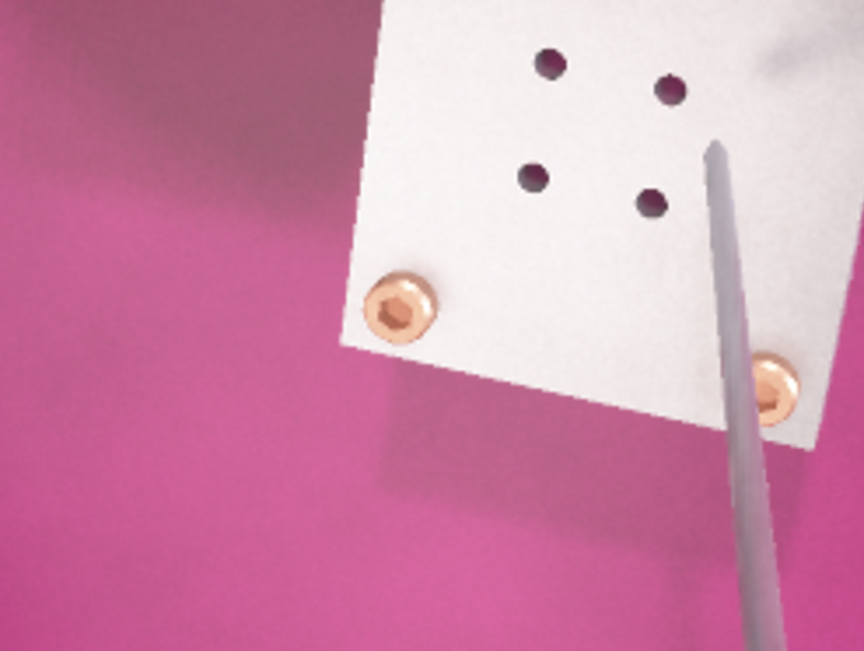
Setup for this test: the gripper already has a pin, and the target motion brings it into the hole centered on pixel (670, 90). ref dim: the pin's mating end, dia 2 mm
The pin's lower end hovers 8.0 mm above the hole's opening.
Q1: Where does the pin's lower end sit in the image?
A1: x=714, y=139
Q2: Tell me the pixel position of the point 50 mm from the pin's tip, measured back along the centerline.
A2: x=756, y=569
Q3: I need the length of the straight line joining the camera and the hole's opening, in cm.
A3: 13.6 cm
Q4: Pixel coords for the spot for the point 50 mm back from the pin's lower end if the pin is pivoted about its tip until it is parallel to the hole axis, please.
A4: x=483, y=516
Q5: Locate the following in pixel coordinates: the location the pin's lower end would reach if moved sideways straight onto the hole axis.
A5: x=645, y=123
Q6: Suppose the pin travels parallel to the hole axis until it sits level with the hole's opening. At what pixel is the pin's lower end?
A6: x=735, y=105
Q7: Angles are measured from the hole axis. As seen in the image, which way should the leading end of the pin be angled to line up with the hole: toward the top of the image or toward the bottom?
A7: bottom
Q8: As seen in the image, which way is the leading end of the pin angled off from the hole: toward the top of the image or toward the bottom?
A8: top
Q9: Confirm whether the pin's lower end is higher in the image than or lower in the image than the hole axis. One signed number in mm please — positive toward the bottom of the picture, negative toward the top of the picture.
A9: +1.3
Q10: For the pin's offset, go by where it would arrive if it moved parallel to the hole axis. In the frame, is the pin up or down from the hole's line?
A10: It's down from the line in the frame.
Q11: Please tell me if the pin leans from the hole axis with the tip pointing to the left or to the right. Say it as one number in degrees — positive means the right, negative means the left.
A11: -16
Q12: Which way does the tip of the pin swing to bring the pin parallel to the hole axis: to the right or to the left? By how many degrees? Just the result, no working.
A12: right, 16°
